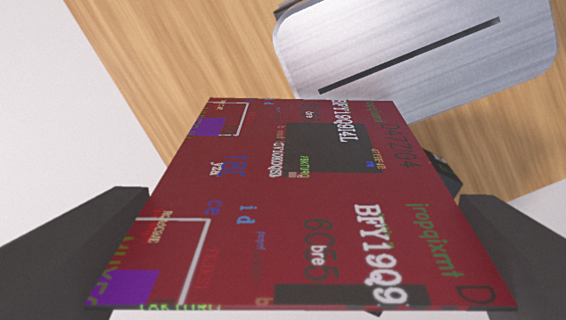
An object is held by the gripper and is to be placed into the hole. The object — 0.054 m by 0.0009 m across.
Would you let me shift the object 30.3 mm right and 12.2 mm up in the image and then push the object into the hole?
No. Swing the object's rear end 2° left and 3° up in the image, pivoting on its tip. Twist it 24° counterclockwise, as seen from its rear end. Then make that move, and guide it straight in.
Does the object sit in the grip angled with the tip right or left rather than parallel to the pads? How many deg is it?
left, 1°
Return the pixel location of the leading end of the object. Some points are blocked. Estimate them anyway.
(301, 100)
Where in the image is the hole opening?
(406, 57)
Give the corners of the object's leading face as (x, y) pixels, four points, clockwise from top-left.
(214, 97), (387, 100), (387, 103), (215, 100)
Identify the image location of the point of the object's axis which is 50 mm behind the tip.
(303, 177)
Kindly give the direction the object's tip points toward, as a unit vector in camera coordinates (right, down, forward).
[-0.03, -0.44, 0.90]
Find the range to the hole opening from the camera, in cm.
13.7 cm
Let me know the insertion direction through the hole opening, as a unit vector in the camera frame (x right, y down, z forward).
[0.01, -0.40, 0.92]
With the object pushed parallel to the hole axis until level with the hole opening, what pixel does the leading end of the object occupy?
(302, 97)
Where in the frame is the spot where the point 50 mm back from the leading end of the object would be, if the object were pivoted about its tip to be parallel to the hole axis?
(292, 164)
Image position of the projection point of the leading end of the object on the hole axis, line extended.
(408, 58)
